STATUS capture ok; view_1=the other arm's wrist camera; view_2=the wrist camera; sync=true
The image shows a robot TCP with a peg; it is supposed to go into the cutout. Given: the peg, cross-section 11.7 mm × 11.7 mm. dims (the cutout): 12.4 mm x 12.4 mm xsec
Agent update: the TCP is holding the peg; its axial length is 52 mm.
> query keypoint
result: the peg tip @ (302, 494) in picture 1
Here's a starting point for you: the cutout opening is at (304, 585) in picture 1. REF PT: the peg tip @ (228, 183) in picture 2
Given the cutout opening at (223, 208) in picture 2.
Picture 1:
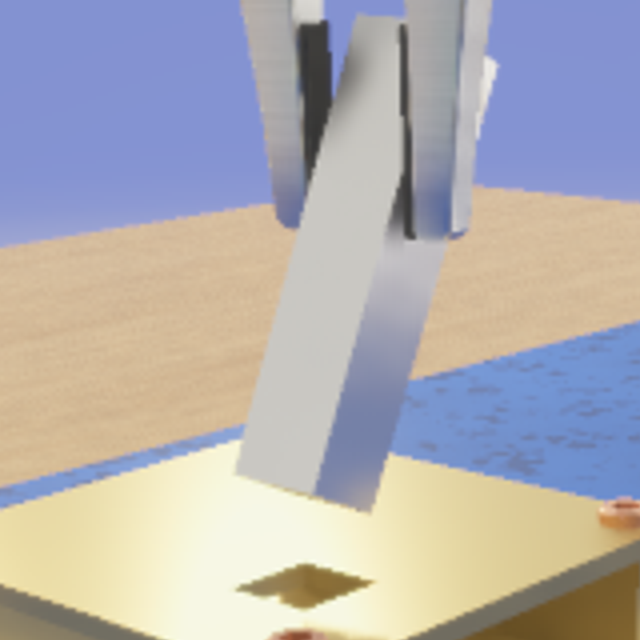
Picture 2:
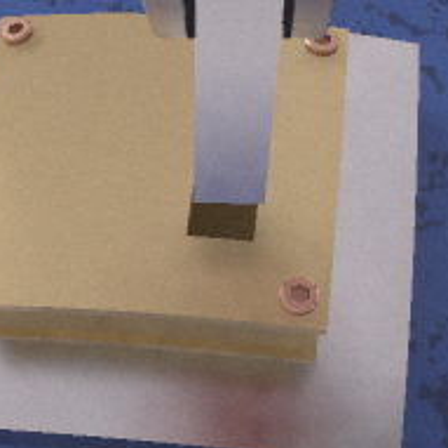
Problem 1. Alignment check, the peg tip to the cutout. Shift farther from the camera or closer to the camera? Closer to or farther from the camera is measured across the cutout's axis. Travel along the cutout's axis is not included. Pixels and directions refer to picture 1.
Farther
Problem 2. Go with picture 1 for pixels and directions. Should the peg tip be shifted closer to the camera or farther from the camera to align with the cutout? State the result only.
Farther
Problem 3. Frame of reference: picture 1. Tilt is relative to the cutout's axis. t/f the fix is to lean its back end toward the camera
true
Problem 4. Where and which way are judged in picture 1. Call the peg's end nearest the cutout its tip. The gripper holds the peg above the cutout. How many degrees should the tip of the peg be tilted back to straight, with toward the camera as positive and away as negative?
-18.7°
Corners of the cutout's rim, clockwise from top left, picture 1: (229, 588), (304, 561), (379, 582), (304, 611)
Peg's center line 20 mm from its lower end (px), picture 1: (350, 321)
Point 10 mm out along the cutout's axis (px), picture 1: (299, 502)
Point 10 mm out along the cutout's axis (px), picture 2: (222, 183)
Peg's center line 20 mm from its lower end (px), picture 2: (234, 81)
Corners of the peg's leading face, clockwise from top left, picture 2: (195, 164), (262, 166), (264, 204), (193, 202)
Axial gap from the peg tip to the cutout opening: 11.3 mm
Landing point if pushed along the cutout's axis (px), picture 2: (229, 212)
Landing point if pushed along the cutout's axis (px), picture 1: (307, 589)
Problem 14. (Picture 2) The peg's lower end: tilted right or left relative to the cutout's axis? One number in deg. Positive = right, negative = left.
-3.7
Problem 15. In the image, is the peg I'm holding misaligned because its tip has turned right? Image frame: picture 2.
No
